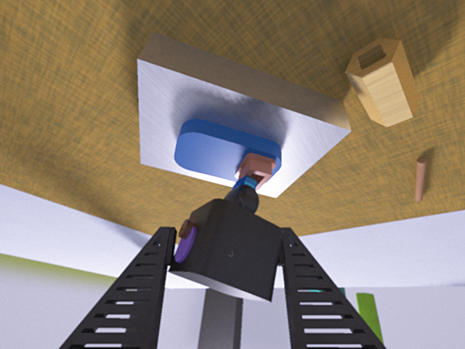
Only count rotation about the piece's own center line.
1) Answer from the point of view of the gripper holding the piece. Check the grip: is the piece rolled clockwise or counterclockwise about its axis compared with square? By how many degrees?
clockwise, 29°
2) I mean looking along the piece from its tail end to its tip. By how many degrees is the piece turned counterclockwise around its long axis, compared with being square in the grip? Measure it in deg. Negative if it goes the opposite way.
-29
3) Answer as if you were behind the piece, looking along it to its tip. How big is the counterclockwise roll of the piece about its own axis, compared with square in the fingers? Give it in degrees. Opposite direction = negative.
-29
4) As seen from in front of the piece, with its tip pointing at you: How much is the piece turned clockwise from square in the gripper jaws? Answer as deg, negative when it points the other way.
-29
